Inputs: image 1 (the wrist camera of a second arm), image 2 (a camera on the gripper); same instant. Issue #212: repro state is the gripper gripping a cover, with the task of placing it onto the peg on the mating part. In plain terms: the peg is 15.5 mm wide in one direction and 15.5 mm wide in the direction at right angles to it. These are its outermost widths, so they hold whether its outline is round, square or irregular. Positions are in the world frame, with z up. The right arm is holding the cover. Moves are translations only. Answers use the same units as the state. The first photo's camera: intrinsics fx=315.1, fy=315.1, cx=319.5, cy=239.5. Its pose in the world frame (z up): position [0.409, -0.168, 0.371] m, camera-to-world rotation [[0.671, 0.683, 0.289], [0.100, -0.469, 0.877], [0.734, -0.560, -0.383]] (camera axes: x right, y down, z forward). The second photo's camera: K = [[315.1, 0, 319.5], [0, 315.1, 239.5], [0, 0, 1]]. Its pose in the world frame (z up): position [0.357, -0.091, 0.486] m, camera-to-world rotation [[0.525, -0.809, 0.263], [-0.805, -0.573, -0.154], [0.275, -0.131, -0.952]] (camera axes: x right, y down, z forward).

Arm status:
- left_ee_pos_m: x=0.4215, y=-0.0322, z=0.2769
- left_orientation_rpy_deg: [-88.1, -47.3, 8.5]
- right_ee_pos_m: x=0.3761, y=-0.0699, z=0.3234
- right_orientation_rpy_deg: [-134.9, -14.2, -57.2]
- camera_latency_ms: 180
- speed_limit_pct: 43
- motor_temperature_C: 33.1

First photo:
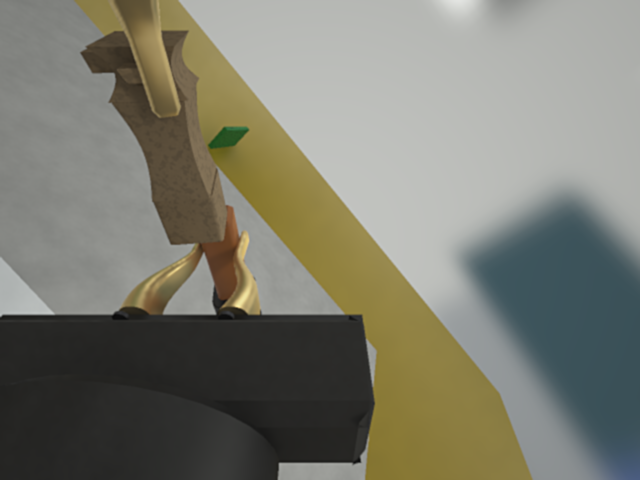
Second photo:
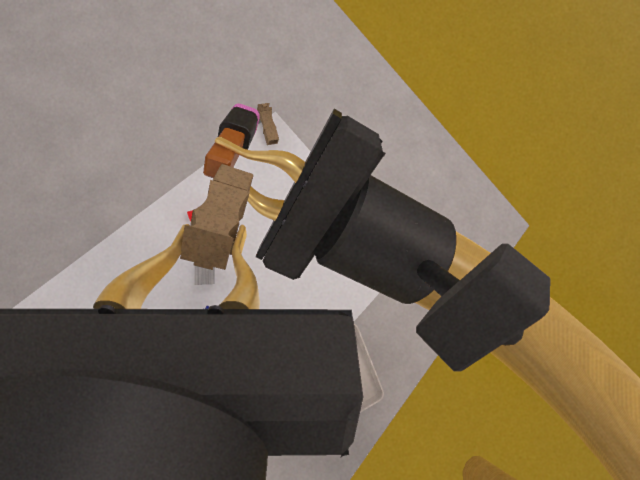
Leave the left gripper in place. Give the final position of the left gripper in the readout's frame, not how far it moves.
x=0.4215, y=-0.0322, z=0.2769
